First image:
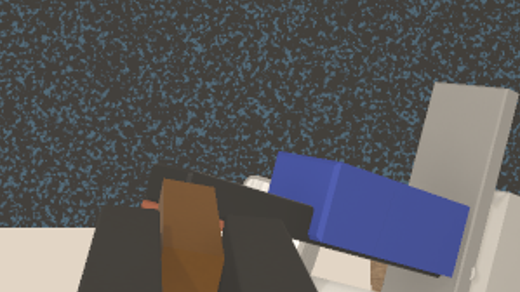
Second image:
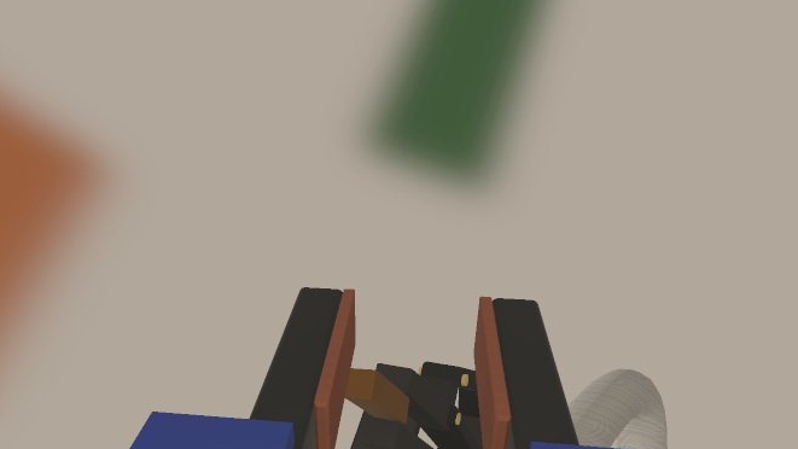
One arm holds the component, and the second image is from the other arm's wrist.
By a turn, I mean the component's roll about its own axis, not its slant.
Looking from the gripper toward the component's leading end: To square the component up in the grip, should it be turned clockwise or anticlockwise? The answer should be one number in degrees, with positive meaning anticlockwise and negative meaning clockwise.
6

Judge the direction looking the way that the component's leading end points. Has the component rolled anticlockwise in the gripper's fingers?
no
